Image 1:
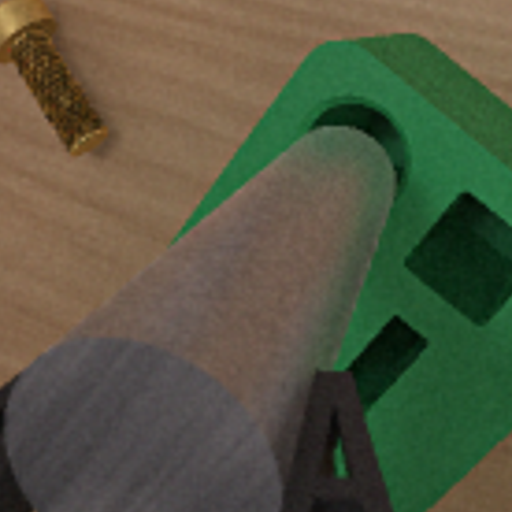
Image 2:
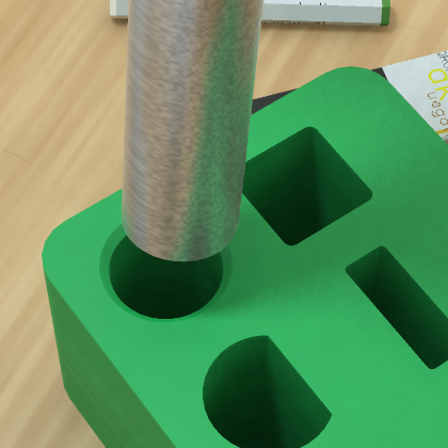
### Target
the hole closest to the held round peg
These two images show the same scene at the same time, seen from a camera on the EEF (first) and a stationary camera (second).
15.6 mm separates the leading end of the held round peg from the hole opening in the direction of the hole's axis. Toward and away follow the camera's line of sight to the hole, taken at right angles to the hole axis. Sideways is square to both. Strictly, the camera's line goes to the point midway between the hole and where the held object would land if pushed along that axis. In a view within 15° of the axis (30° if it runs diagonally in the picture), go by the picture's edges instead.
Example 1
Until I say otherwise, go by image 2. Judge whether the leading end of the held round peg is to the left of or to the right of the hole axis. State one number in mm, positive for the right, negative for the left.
3
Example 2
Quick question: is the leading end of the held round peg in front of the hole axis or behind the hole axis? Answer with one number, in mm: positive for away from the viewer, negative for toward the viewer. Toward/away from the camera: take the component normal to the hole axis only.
2
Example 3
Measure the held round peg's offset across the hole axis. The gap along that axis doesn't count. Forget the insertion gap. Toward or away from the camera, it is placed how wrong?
Too far away from the camera
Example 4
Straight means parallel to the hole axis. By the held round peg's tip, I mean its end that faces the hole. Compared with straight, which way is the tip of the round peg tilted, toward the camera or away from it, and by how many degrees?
Toward the camera, 11°
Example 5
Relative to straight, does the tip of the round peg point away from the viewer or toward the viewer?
toward
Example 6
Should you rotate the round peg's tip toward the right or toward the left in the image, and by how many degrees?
Toward the right, 4°
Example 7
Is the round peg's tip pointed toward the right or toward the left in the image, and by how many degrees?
Toward the left, 4°
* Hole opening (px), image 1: (350, 157)
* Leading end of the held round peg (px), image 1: (338, 182)
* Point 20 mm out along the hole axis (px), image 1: (318, 173)
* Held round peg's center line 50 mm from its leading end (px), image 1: (291, 248)
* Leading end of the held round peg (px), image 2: (179, 218)
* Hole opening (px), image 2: (165, 264)
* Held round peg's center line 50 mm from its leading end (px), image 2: (194, 27)
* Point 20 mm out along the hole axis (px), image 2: (163, 213)
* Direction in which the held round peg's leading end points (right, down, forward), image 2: [-0.08, 0.65, 0.76]
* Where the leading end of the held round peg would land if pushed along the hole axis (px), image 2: (181, 257)
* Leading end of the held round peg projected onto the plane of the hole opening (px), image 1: (361, 169)
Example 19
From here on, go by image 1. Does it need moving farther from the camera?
Yes.
